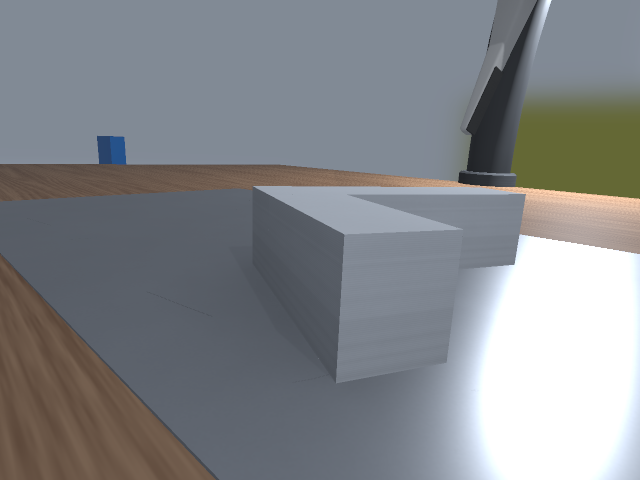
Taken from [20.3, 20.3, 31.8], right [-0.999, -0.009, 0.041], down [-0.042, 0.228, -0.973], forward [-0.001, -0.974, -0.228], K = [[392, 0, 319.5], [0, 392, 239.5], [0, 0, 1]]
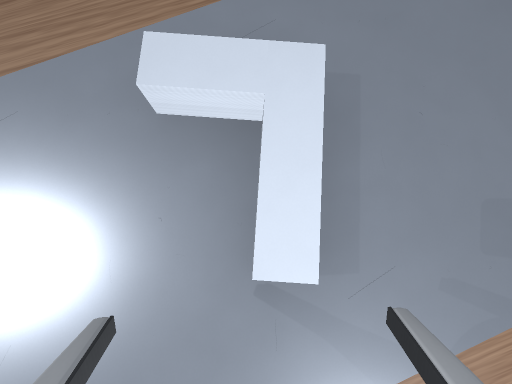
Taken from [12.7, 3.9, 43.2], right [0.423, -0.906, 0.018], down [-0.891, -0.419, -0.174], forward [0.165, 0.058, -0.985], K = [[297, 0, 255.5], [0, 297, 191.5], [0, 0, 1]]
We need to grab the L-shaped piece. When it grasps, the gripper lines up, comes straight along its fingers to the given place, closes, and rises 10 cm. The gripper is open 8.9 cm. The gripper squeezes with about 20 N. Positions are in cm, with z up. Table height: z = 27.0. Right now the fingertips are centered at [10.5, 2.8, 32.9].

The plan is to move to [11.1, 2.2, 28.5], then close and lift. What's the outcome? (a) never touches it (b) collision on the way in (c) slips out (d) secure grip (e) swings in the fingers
a

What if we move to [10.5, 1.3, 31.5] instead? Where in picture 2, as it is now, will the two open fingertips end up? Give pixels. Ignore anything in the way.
[167, 331] and [405, 323]
